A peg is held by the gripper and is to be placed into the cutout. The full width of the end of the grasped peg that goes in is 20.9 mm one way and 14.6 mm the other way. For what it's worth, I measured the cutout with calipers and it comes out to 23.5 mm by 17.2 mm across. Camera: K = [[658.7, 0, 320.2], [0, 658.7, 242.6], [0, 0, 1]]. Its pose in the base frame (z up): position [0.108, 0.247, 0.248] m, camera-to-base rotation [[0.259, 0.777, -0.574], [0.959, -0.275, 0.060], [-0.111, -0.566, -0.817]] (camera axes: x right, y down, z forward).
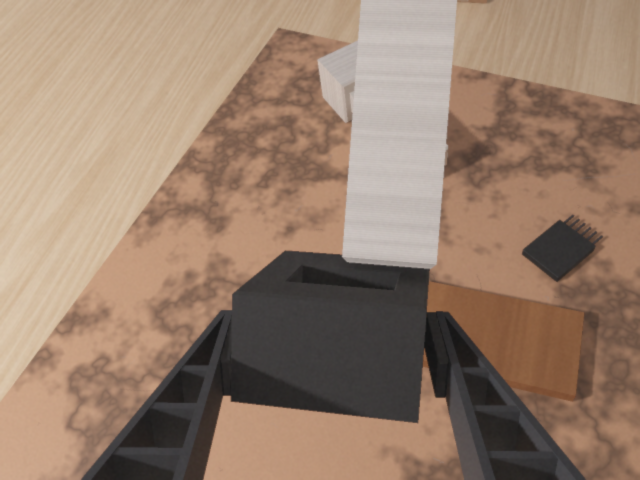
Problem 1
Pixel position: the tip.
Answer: (389, 264)
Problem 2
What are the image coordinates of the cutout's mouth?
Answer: (345, 276)
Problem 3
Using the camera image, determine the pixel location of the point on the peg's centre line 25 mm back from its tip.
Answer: (397, 156)
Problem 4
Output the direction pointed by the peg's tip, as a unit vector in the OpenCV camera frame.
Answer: [-0.07, 1.00, 0.03]
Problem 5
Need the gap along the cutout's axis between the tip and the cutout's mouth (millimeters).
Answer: 2.7
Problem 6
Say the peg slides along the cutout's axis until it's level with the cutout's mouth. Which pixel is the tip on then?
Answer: (389, 275)
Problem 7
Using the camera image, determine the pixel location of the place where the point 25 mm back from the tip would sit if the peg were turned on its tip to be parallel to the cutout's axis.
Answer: (396, 155)
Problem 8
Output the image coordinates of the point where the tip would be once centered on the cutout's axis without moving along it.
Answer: (345, 264)
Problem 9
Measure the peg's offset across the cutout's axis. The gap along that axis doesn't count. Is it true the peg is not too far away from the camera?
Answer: No
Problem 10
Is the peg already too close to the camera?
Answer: No
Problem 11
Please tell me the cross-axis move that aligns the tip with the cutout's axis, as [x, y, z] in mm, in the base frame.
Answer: [-1.1, -10.1, 3.2]
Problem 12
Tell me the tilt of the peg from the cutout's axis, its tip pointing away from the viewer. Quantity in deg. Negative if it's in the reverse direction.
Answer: -9.3
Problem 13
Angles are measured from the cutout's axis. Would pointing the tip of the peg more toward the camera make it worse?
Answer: Yes
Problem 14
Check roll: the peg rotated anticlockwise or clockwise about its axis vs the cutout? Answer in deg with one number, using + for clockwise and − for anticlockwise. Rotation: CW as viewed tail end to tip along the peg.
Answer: -1.5
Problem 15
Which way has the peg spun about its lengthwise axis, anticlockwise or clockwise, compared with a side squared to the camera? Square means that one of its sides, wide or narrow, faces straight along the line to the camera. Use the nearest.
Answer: clockwise
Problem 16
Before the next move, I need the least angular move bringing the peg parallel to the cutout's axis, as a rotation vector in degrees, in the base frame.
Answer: [4, 9, 0]
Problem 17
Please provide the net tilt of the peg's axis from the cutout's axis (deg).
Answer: 9.4
